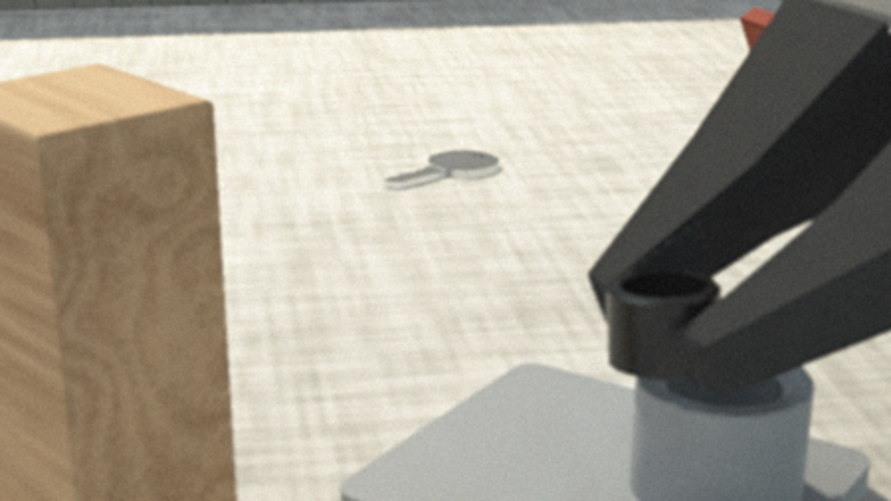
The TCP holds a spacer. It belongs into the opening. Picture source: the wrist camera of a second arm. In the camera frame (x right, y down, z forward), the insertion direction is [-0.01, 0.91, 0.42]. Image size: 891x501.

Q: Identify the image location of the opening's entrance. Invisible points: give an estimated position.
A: [724, 376]
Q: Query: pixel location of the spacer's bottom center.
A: [663, 360]
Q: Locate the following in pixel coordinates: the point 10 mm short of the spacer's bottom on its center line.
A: [664, 312]
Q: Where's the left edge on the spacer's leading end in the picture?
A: [607, 359]
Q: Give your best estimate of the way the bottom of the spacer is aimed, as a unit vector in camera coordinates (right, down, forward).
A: [0.04, 0.94, 0.33]
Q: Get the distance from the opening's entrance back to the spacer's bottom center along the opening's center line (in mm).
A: 6.6
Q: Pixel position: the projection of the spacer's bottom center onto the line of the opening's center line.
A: [727, 347]
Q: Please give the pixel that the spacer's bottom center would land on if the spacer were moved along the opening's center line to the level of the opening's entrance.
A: [661, 389]
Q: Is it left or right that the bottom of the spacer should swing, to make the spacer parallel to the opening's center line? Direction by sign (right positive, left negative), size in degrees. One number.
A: -4
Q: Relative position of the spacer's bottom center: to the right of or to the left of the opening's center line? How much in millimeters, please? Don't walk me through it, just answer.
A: 12.3 mm left
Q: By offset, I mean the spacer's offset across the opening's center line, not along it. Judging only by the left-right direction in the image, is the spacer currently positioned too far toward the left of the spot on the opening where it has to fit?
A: Yes
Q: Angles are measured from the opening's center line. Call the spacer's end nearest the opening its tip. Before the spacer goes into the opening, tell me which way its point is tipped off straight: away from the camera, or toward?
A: Toward
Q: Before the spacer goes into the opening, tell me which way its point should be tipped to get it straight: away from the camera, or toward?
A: Away
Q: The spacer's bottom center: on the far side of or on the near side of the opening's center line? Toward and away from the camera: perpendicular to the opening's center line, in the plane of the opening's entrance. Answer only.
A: Near side
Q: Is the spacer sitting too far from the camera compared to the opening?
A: No
